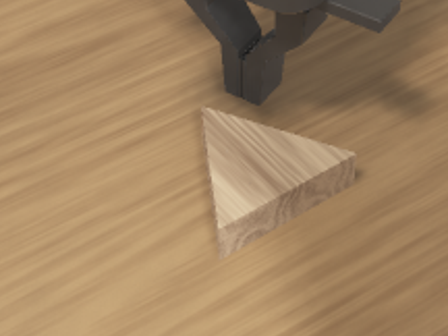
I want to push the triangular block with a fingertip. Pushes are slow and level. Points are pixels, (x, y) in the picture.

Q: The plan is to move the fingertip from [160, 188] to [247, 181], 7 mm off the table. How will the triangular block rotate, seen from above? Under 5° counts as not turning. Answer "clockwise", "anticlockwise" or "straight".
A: straight
